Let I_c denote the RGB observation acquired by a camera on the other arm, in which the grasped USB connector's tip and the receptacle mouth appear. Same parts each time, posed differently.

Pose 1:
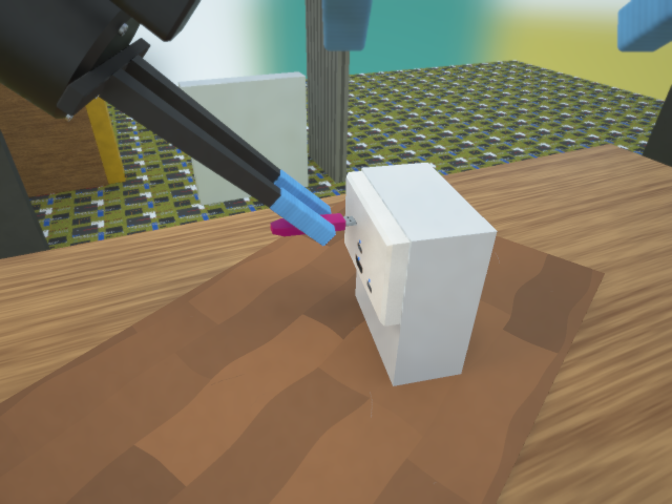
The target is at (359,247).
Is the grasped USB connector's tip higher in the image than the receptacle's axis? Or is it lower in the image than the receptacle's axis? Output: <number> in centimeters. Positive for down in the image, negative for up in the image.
-1.61
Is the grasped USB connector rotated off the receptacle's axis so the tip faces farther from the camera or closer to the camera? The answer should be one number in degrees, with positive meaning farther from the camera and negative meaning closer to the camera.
+7
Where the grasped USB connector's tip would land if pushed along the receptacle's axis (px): (355,220)

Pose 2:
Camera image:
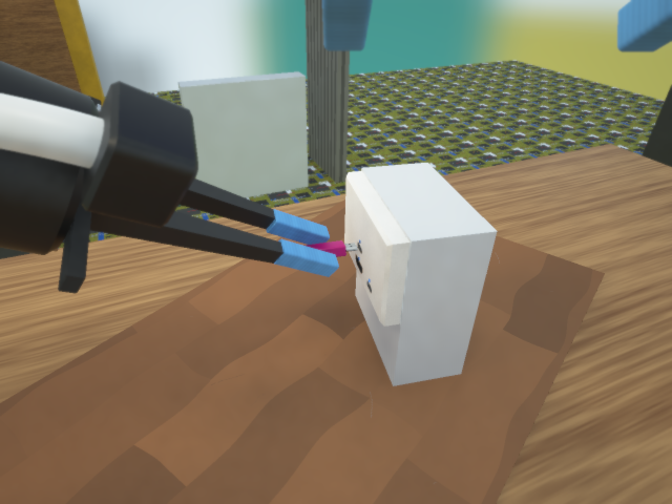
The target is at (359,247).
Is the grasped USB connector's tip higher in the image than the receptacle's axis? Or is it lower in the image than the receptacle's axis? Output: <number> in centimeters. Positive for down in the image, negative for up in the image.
-0.11
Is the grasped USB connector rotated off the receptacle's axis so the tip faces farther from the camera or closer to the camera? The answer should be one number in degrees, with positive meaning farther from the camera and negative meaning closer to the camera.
-1
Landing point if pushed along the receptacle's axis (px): (358,246)

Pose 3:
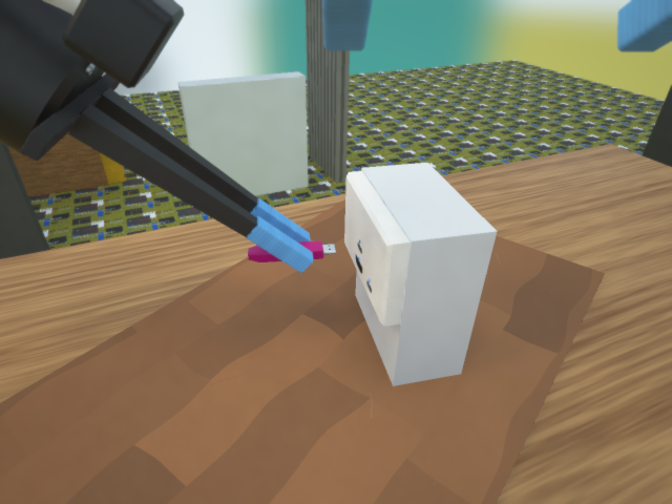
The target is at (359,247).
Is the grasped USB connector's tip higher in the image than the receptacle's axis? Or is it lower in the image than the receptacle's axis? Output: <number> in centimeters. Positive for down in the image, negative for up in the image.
-0.11
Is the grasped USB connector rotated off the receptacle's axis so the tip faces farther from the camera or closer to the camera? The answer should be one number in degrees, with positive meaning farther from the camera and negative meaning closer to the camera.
-4
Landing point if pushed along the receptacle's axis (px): (359,246)

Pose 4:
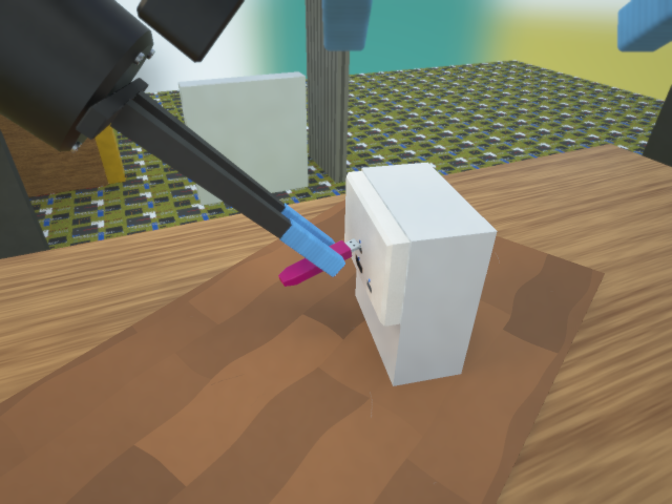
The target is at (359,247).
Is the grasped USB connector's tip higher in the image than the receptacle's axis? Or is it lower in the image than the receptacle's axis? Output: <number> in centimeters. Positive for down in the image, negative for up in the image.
-0.30
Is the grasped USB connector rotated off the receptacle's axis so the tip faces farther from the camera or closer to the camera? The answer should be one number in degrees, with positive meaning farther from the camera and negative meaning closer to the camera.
+7
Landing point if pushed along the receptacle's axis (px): (359,242)

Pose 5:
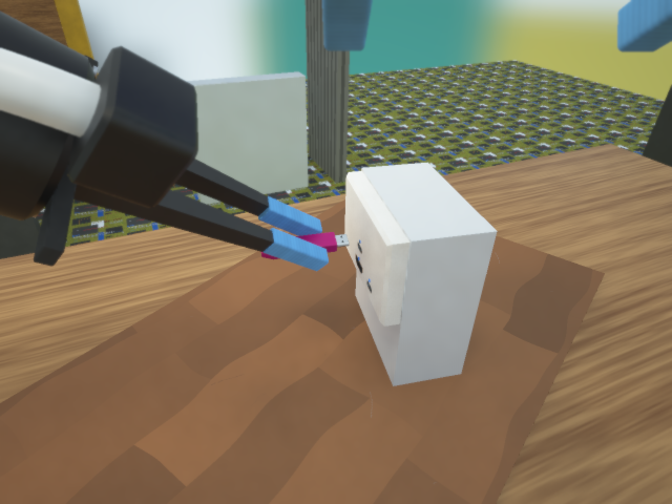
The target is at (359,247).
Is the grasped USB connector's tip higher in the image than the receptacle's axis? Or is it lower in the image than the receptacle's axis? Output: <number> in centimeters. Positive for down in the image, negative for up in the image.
-0.53
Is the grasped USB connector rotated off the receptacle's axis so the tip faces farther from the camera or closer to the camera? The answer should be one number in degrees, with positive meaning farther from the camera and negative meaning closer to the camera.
-3
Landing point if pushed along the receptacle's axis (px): (360,238)

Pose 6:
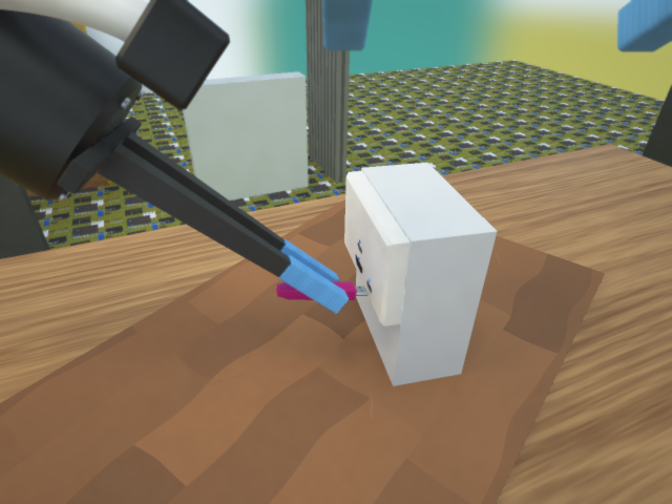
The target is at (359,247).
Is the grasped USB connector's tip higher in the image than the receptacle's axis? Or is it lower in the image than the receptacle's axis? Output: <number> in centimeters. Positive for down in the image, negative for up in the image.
+2.43
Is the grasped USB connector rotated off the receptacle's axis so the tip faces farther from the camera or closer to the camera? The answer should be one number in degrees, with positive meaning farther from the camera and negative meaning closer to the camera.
+4
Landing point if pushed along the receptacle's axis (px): (370,290)

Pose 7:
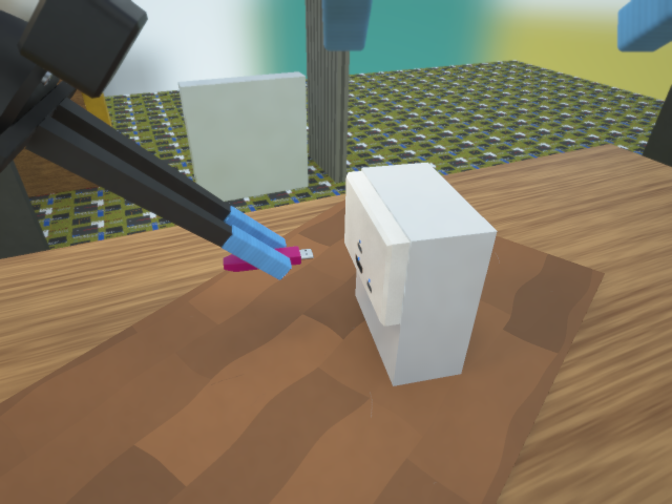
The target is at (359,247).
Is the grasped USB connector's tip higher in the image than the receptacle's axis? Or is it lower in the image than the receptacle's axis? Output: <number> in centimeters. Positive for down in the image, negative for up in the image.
0.00
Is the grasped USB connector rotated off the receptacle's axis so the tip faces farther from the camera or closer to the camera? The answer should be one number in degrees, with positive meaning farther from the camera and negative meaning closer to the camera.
0
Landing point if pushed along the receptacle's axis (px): (359,247)

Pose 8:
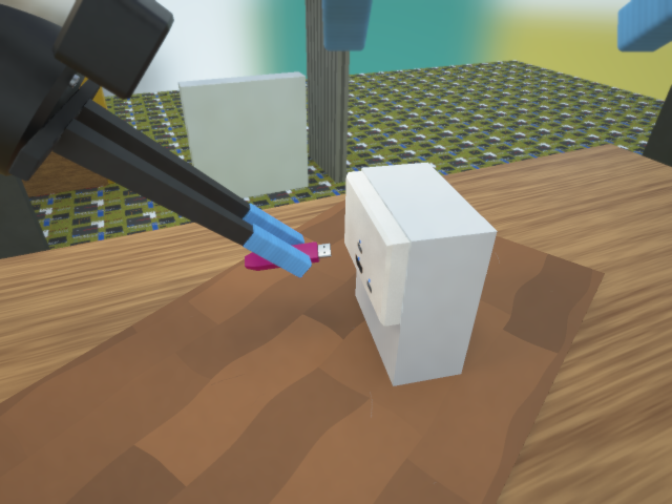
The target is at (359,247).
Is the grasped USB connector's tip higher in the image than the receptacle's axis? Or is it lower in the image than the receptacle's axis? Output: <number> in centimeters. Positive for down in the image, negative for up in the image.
-0.08
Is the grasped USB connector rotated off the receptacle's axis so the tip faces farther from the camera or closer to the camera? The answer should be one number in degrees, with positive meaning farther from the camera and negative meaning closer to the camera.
-16
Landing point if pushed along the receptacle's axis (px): (361,246)
